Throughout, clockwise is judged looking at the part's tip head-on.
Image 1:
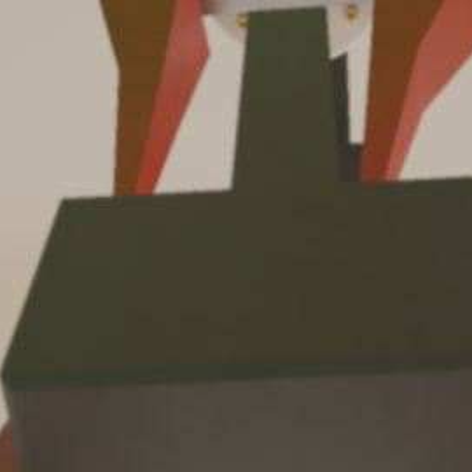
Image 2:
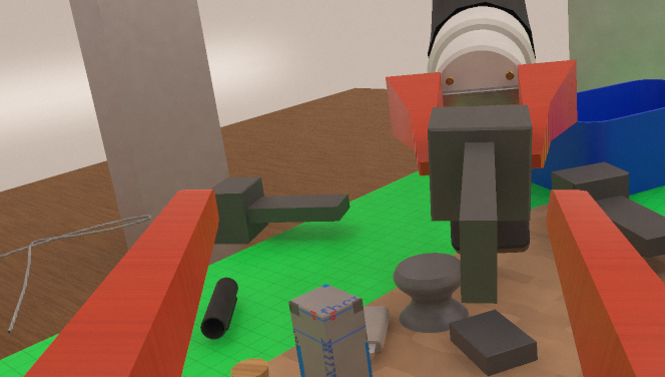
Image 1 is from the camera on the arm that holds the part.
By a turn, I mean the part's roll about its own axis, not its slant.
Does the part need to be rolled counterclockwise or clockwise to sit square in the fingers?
Counterclockwise
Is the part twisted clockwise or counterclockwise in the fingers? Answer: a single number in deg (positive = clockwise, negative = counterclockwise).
+3
